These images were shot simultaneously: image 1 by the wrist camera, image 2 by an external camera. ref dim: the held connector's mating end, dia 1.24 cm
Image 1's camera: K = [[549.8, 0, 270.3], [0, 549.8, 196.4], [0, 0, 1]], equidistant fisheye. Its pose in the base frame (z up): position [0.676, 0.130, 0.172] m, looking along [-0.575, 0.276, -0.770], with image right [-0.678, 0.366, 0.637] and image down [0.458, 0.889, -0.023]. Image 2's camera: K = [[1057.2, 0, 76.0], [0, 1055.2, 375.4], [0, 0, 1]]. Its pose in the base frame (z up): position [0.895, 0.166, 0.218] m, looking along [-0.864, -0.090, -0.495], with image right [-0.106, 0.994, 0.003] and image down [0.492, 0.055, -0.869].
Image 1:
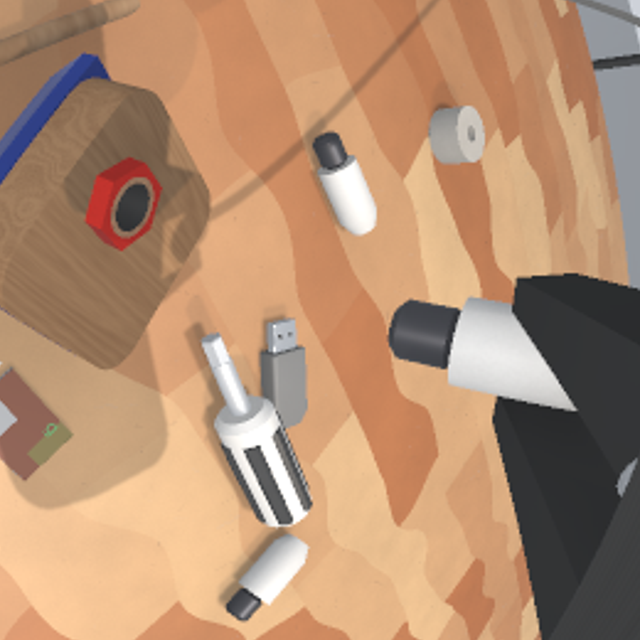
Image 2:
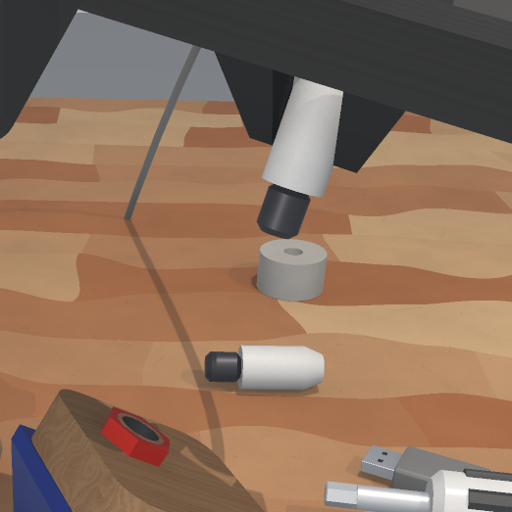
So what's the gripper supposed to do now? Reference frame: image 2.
Swing the held connector's tail end 13 degrees to the right and 4 degrees away from the viewer, pivoting on its tip. Shift the held connector 2.8 mm to the left and 1.6 mm away from the viewer. Then slide it straight in.
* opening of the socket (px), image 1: (133, 207)
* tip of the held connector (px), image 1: (396, 327)
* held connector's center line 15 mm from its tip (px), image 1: (466, 342)
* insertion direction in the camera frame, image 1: [-0.87, -0.30, 0.40]
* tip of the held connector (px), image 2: (274, 234)
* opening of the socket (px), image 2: (140, 428)
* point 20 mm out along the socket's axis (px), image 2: (174, 374)
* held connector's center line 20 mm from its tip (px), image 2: (299, 166)
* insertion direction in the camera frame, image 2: [-0.50, 0.83, 0.27]
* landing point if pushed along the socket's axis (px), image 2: (147, 434)
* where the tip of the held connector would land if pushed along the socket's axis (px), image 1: (129, 219)
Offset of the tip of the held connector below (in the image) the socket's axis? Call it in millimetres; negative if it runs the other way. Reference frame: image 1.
3.2
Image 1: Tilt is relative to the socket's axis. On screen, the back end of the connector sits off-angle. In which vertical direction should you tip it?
Down
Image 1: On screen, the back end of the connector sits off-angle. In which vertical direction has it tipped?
Up
